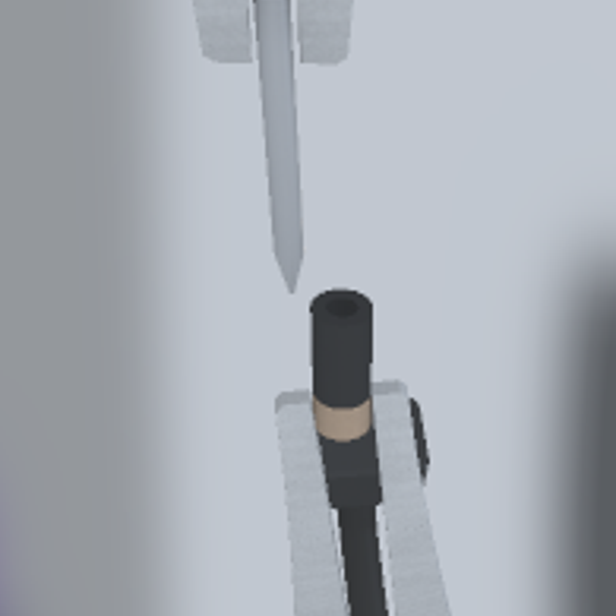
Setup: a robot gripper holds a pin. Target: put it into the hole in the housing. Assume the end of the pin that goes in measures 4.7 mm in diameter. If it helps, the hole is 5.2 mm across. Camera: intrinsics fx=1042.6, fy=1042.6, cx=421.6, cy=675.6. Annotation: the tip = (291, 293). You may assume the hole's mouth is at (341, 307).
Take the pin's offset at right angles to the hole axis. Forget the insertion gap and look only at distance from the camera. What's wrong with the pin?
Too far from the camera.
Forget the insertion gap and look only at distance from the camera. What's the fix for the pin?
Move it toward the camera.
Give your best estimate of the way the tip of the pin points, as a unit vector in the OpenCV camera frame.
[-0.04, 0.61, 0.79]
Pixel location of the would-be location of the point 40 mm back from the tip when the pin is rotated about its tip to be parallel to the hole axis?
(279, 20)
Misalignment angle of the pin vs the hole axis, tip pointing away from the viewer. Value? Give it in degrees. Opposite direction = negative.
-1.0
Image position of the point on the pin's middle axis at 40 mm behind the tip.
(272, 18)
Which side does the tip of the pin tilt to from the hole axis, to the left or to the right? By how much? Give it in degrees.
Right, 1.2°
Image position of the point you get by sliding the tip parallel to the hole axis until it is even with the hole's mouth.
(292, 297)
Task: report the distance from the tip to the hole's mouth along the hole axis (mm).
0.8 mm
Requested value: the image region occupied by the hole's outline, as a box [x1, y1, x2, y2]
[325, 297, 358, 316]
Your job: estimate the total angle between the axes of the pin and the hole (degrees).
1.6°
